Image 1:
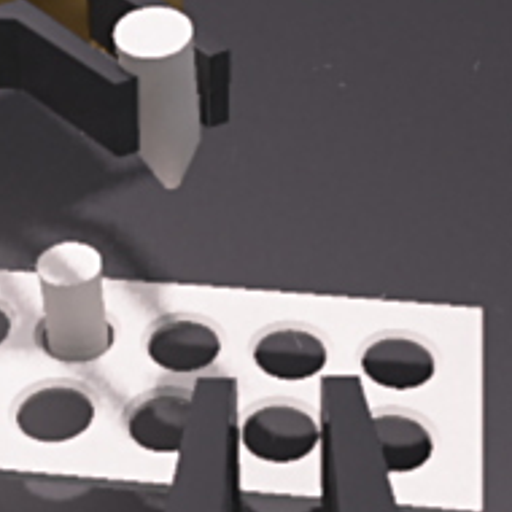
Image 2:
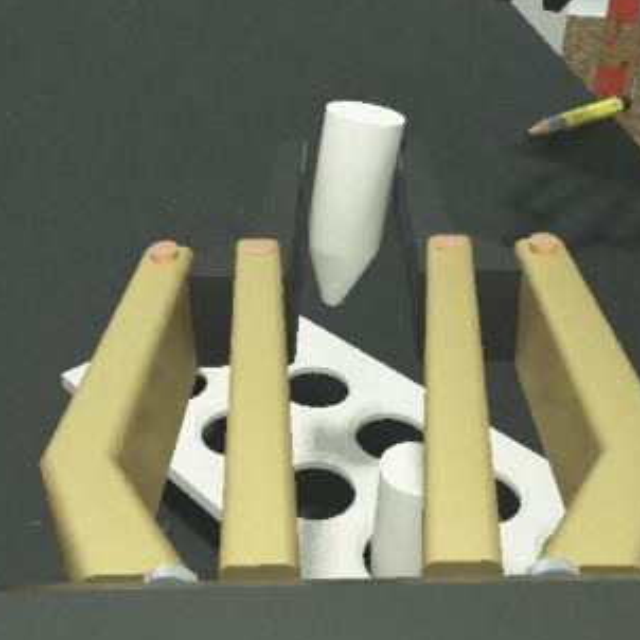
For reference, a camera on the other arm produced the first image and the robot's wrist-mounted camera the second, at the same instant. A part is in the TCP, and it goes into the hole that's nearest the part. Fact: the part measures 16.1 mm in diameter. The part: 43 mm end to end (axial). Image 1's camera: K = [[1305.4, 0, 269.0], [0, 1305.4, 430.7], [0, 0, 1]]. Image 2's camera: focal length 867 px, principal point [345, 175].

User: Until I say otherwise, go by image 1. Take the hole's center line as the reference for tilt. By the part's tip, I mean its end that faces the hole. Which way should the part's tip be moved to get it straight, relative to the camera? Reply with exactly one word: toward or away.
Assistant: toward

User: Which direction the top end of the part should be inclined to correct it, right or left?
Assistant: It should be inclined to the right.

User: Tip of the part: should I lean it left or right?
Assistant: Left.

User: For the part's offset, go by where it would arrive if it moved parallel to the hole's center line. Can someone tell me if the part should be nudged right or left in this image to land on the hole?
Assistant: It should be nudged right.

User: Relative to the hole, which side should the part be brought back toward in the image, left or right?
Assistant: Right
